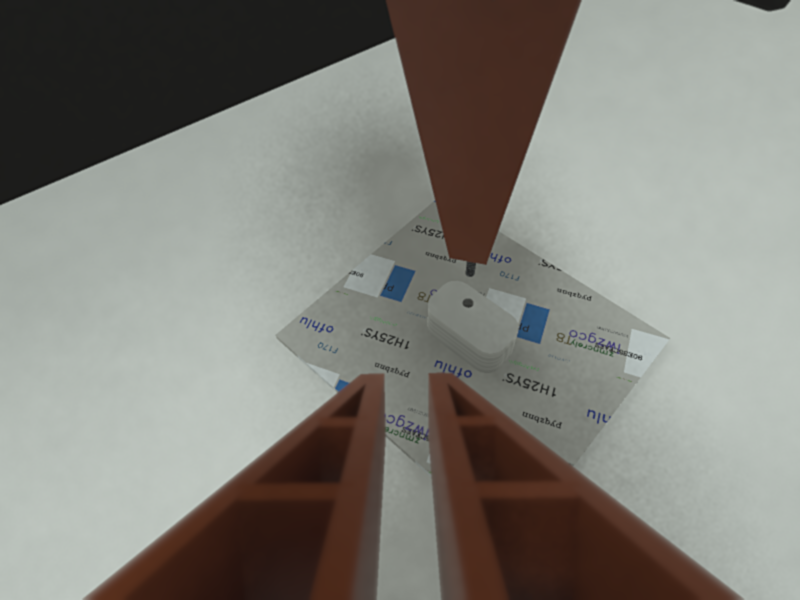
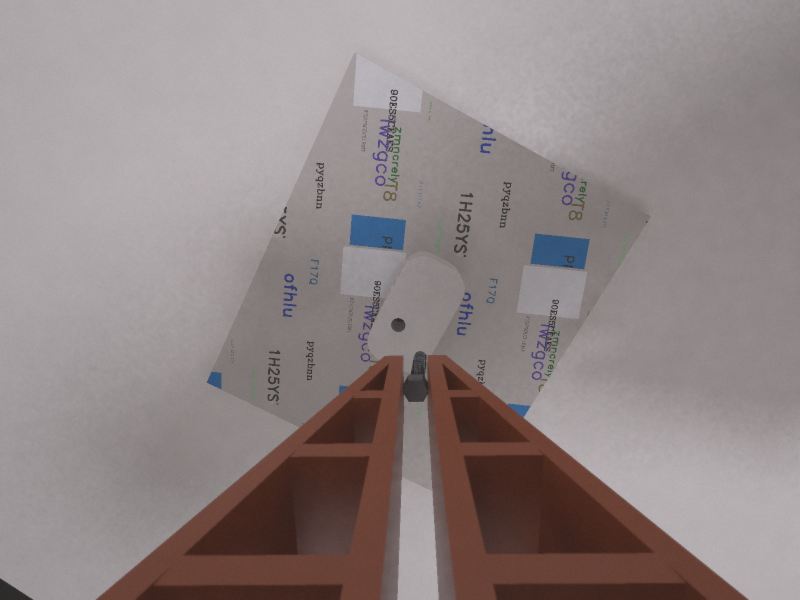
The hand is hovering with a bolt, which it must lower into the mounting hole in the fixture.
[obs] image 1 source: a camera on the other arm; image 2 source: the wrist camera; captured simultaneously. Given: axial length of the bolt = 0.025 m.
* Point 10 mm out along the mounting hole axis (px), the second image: (396, 332)
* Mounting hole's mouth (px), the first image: (468, 303)
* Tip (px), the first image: (470, 273)
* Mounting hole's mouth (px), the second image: (398, 325)
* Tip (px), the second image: (420, 356)
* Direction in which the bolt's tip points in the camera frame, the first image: [0.02, 0.59, 0.81]
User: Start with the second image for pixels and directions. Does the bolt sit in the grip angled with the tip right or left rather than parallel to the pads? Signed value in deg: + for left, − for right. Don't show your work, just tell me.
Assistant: -4
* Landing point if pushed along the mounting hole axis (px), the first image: (464, 317)
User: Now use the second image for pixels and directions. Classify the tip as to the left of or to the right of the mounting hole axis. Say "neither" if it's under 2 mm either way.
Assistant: Right
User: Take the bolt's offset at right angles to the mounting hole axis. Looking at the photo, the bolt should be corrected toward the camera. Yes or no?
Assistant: No
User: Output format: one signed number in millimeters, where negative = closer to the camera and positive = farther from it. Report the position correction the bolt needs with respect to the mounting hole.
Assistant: 1.1
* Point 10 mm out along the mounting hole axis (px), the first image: (469, 291)
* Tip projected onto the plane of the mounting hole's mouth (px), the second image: (421, 324)
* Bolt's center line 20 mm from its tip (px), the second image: (416, 383)
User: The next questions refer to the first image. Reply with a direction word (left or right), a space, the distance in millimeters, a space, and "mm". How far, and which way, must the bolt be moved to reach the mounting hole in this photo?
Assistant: right 0.7 mm
